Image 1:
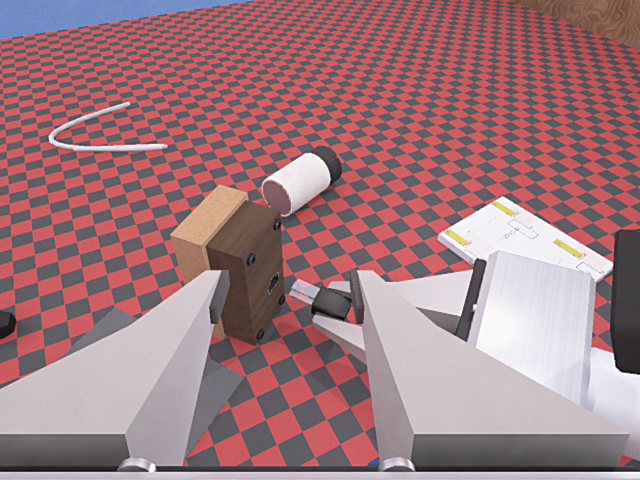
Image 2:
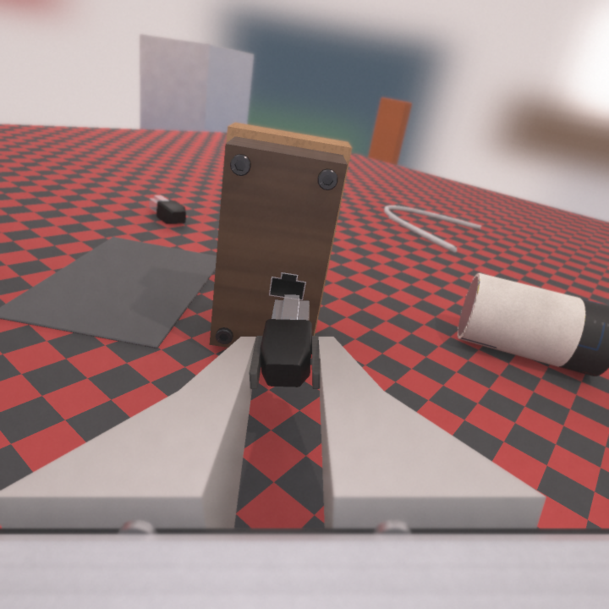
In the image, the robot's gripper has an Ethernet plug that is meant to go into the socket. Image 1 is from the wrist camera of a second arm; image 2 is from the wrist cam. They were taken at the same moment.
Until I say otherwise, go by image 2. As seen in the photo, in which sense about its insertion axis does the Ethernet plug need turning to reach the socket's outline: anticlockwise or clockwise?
clockwise
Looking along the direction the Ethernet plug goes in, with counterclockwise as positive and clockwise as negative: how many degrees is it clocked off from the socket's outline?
9°
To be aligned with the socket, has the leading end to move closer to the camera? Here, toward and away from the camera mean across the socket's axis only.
Yes
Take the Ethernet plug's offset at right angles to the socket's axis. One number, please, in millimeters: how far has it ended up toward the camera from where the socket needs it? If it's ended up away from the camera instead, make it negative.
-1.9 mm
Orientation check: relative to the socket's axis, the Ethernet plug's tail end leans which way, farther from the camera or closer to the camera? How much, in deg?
6° farther
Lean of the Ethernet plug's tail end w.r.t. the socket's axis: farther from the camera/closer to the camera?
Farther
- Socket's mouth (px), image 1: (273, 283)
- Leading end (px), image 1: (293, 288)
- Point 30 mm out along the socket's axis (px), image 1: (320, 300)
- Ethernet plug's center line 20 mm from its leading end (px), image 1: (324, 303)
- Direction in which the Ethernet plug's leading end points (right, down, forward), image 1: [-0.89, -0.38, 0.24]
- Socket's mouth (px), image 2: (287, 288)
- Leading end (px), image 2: (292, 308)
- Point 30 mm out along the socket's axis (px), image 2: (283, 329)
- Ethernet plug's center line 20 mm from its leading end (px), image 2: (287, 343)
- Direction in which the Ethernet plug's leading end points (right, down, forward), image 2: [0.05, -0.54, 0.84]
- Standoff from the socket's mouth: 11.5 mm
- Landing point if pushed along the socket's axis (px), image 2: (293, 293)
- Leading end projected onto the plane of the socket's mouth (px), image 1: (275, 282)
